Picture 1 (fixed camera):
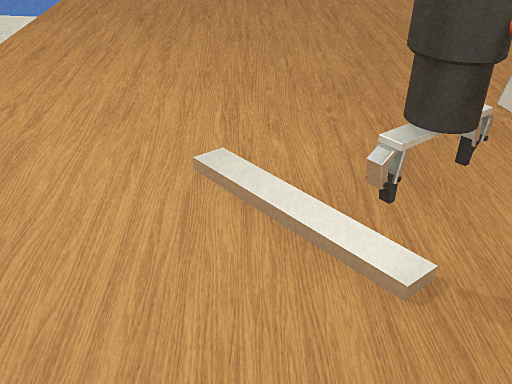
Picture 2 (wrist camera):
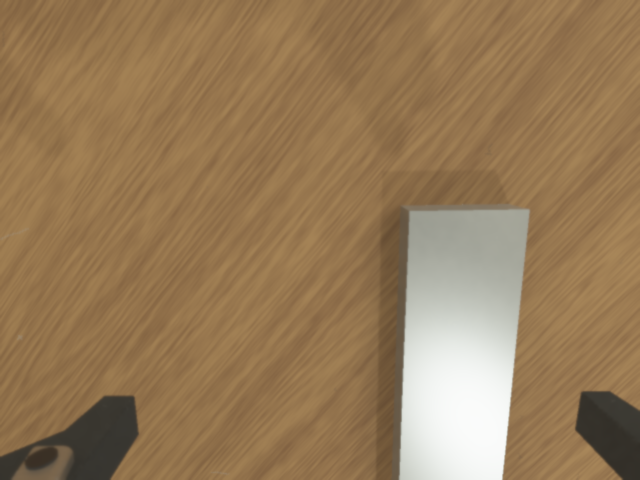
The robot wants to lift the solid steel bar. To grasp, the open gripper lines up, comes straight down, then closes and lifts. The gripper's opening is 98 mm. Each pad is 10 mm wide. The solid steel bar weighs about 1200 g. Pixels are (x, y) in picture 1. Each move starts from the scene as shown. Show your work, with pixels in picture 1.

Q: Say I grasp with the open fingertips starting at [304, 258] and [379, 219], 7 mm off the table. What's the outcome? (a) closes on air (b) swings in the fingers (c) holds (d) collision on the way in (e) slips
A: Way in: clear.
The fingers overlap it by 7 mm from their tips.
Width at the pads: 40 mm
Once gripped, the pads press on it head-on.
Weight: about 1200 g
Center of mass: [297, 210], 57 mm horizontally from the middle of where it's gripped
That's more twist than the pads can resist.
Answer: b

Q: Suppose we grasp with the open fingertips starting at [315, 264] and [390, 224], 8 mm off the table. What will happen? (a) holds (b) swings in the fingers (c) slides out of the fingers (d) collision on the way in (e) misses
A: Way in: clear.
The fingers overlap it by 6 mm from their tips.
Width at the pads: 40 mm
Once gripped, the pads press on it head-on.
Weight: about 1200 g
Center of mass: [297, 210], 69 mm horizontally from the middle of where it's gripped
That's more twist than the pads can resist.
Answer: b

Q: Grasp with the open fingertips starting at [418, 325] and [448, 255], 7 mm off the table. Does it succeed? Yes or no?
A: Way in: clear.
The fingers overlap it by 7 mm from their tips.
They only catch its edge, so the first finger pushes it aside.
Answer: No

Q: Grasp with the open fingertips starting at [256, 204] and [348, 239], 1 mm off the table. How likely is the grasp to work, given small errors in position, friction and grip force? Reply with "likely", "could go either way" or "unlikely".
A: Way in: a finger hits the solid steel bar at [254, 194].
Answer: unlikely

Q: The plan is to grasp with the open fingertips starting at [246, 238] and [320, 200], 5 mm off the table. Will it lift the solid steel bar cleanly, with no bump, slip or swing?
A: Way in: clear.
The fingers overlap it by 9 mm from their tips.
Width at the pads: 40 mm
Once gripped, the pads press on it head-on.
Weight: about 1200 g
Center of mass: [297, 210], 2 mm horizontally from the middle of where it's gripped
The pads can hold that.
Answer: Yes.
